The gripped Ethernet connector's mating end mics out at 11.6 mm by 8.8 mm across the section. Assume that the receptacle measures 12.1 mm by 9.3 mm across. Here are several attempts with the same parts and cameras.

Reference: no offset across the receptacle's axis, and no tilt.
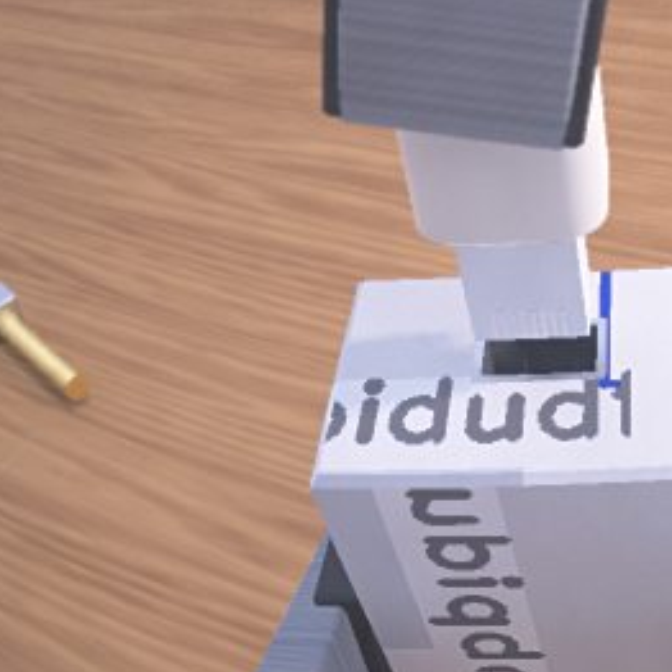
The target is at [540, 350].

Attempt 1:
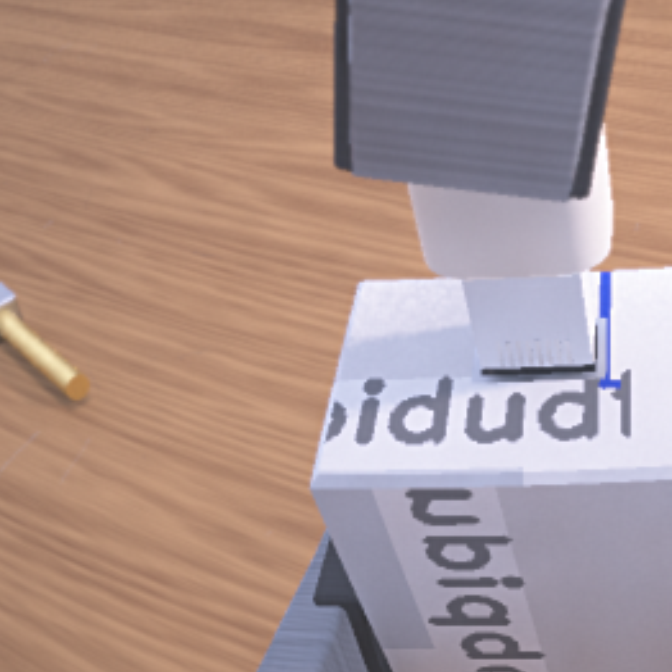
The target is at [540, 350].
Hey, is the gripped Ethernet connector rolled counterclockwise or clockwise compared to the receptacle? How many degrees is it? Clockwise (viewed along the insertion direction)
0°

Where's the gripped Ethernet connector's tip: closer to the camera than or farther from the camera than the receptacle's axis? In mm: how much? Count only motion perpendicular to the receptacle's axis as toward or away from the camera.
0 mm

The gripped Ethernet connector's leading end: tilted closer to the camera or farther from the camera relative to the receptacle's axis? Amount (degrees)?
0°

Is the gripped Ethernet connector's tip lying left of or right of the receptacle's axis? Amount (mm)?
0 mm
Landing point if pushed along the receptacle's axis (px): [539, 350]

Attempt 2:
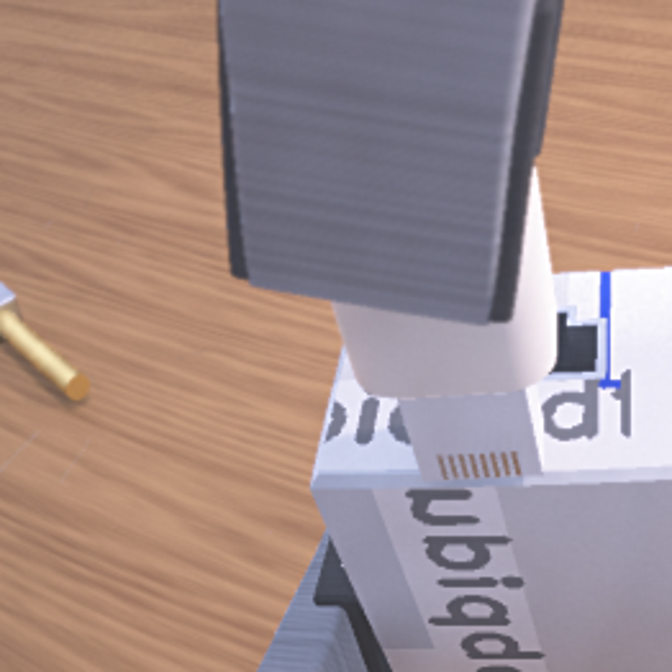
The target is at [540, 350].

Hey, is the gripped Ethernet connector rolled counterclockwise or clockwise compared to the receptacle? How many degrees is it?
2° counterclockwise

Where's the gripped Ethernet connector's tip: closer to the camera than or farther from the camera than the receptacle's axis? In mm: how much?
13 mm closer

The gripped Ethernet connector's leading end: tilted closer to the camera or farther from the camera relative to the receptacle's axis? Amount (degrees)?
0°

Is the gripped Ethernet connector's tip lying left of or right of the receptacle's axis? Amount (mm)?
8 mm left
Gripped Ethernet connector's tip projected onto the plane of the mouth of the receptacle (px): [485, 455]
